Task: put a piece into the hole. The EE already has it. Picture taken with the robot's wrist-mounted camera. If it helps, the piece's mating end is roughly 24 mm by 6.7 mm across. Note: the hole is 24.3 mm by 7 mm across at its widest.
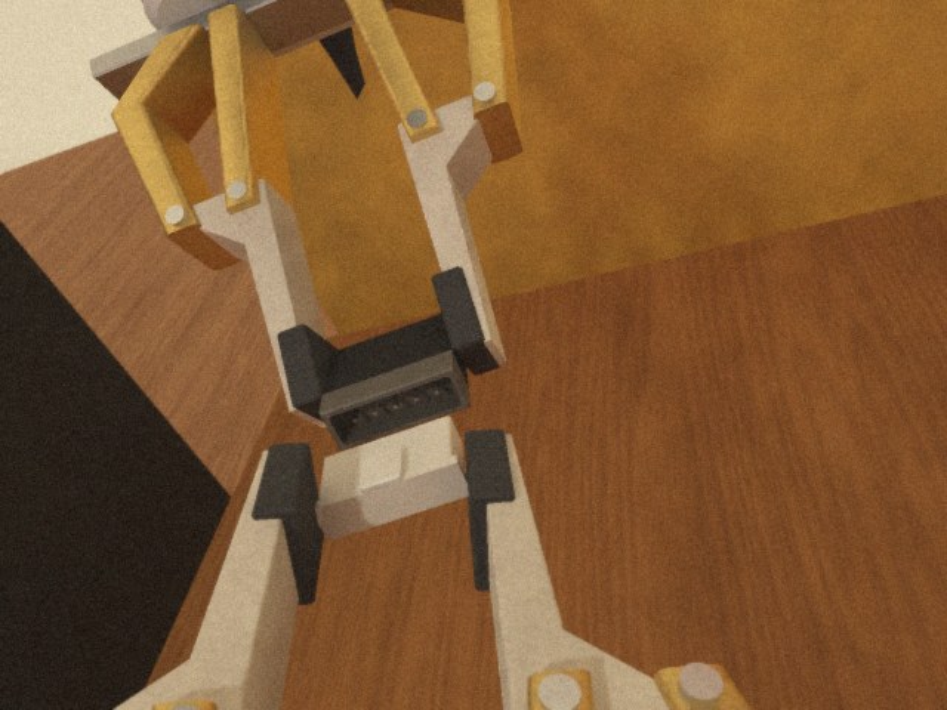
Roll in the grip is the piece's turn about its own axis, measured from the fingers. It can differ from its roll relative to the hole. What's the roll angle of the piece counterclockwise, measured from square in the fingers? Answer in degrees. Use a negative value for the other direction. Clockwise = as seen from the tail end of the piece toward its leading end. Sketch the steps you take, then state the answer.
Across its leading end, its midline runs from (331, 470) to (456, 428)
Square in the fingers, that would run from (325, 454) to (460, 445)
So it's rolled about 18° counterclockwise
Answer: 18

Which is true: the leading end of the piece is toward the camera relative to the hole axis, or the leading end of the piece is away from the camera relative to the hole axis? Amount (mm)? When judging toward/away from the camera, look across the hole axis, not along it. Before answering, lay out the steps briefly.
Leading end at (393, 449), hole at (395, 411)
Gap along the axis ≈ 9.7 mm
Pushed straight in, it lands at (394, 418)
Its miss has a component of 7.4 px away from the camera
Scale that way ≈ 4.38 px/mm
Offset = 7.4 / 4.38 = 1.7 mm
Answer: away, 1.7 mm
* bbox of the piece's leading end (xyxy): [323, 414, 462, 484]
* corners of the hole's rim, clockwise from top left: (327, 417), (449, 375), (462, 405), (343, 445)
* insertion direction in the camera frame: [-0.07, -0.50, 0.86]
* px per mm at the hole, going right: 5.3
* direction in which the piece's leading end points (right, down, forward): [-0.07, -0.50, 0.86]
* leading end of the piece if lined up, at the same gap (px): (394, 442)
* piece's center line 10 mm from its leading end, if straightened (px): (391, 486)
